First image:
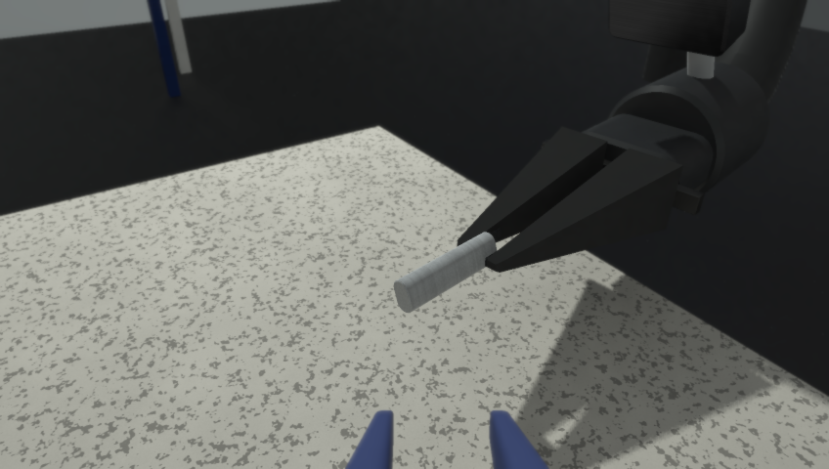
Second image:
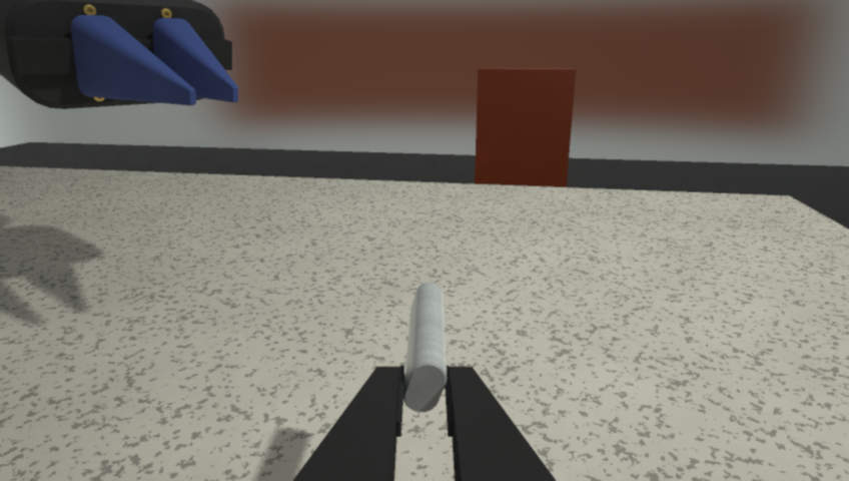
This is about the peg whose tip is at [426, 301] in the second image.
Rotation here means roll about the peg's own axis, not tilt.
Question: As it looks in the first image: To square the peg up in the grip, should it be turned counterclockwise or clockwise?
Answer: Clockwise
